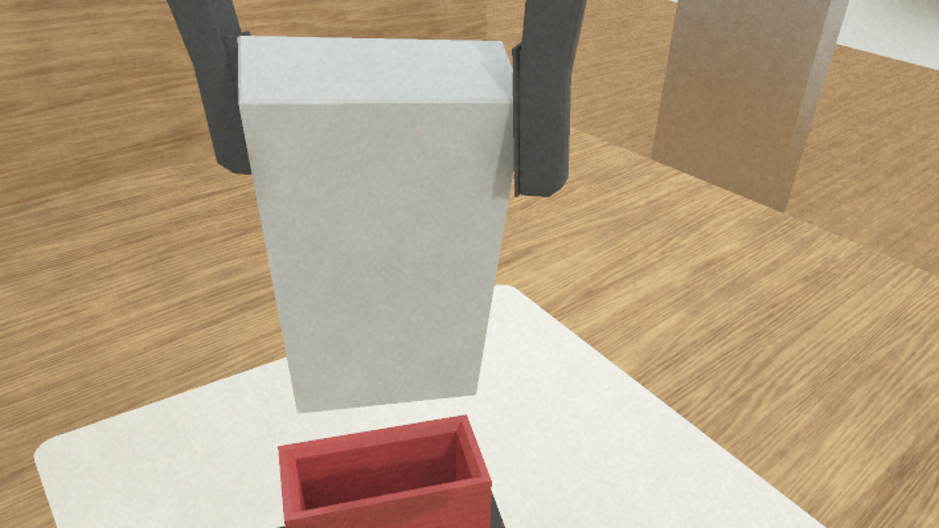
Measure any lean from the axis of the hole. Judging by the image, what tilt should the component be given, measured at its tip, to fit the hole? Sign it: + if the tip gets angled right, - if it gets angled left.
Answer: 2°
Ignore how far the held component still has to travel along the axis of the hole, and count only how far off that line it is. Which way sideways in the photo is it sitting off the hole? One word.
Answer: right
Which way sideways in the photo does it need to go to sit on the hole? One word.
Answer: left
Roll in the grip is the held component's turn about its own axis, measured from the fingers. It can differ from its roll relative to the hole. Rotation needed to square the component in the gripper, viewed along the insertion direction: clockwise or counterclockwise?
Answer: Clockwise
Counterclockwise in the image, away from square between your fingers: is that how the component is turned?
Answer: Yes
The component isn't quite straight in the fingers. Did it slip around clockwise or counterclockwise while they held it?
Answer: It slipped around counterclockwise, 25 degrees.
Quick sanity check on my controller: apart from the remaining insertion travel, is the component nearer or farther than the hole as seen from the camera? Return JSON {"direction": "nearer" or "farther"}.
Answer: {"direction": "farther"}
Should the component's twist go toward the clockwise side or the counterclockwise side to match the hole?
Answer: counterclockwise
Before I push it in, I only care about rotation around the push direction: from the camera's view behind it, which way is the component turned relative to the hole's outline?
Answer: Clockwise
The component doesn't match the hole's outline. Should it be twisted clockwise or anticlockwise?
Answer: anticlockwise
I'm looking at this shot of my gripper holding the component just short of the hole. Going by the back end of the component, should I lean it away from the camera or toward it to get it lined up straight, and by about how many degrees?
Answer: Away from the camera, 16°
